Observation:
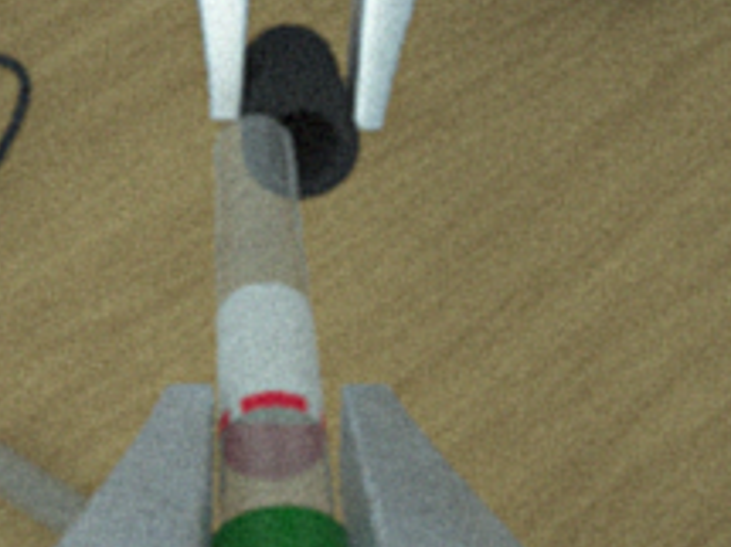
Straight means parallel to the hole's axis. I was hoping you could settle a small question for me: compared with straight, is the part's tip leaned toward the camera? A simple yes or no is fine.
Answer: Yes
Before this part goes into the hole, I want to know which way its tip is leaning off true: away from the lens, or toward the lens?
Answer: Toward the lens
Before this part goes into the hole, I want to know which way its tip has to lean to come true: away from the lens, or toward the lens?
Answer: Away from the lens
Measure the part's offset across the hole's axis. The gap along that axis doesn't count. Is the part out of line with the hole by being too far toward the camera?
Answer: Yes
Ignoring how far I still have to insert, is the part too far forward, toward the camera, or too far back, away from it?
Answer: It's too far forward.
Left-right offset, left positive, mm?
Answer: 7.8 mm
